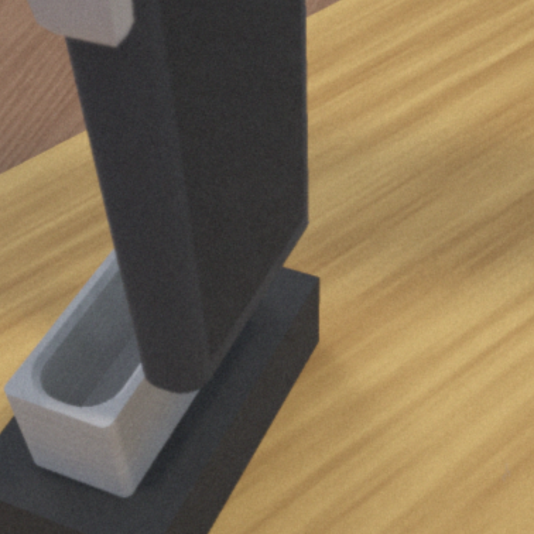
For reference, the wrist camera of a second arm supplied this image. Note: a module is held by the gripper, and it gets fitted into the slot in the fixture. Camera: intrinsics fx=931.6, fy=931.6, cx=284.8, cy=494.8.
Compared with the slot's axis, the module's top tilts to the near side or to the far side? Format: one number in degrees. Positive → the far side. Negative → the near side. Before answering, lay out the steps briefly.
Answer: If it were straight, the module would be seen about 46° from end-on
It's seen about 47° from end-on
Its top leans 47 - 46 = 1° to the far side, so its tip points to the near side
Answer: 1
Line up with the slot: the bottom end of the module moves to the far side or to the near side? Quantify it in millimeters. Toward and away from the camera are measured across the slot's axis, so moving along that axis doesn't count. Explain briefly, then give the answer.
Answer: Tip at [231, 294], slot at [136, 297]
Gap along the axis ≈ 11.2 mm
Pushed straight in, it lands at [235, 332]
Its miss has a component of 49.0 px to the near side
Scale that way ≈ 3.25 px/mm
Offset = 49.0 / 3.25 = 15.1 mm
Answer: Far side, 15.1 mm
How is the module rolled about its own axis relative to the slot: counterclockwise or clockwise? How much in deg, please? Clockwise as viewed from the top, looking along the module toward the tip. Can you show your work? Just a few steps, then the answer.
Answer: Across its tip, its midline runs from [206, 287] to [256, 301]
Matched to the slot, that would run from [206, 287] to [256, 301]
So it's rolled about 0°
Answer: 0°
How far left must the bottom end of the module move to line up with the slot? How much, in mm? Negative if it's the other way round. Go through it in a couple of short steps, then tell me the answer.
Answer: Tip at [231, 294], slot at [136, 297]
Gap along the axis ≈ 11.2 mm
Pushed straight in, it lands at [235, 332]
Its miss has a component of 91.6 px right
Scale that way ≈ 4.55 px/mm
Offset = 91.6 / 4.55 = 20.1 mm
Answer: 20.1
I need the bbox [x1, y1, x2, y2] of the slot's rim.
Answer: [39, 208, 223, 402]
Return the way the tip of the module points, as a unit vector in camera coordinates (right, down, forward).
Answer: [0.03, 0.56, 0.83]
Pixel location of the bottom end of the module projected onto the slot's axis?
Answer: [128, 259]
